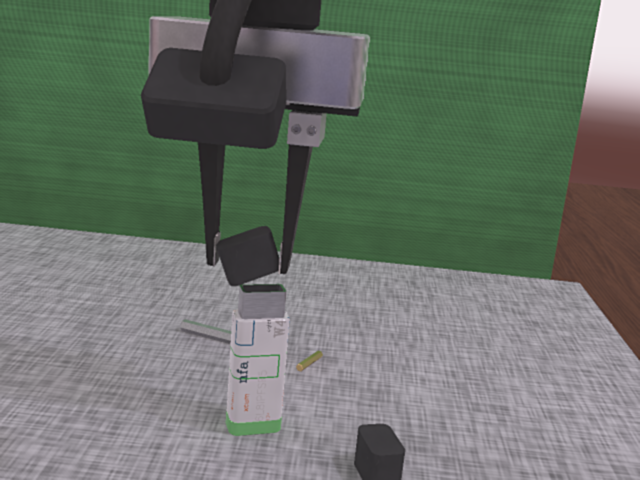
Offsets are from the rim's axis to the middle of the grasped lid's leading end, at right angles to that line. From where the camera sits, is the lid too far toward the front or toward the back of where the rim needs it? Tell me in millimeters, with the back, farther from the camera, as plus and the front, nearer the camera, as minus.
+3.1 mm

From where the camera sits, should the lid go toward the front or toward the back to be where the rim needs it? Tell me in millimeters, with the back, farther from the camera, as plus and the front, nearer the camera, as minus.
-3.1 mm

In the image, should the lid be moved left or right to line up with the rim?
Right

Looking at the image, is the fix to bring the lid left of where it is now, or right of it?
The fix is to bring it right.

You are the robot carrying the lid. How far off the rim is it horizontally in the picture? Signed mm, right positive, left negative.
-5.4 mm

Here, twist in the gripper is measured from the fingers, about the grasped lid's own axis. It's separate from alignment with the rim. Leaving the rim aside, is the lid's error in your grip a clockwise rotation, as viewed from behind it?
No

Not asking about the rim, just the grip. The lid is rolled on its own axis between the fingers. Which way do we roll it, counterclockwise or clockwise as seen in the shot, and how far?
Clockwise, 23°

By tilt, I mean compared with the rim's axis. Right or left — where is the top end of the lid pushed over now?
It is pushed over to the left.

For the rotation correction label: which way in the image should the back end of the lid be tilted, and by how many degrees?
Right, 20°

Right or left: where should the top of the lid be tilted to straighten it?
right
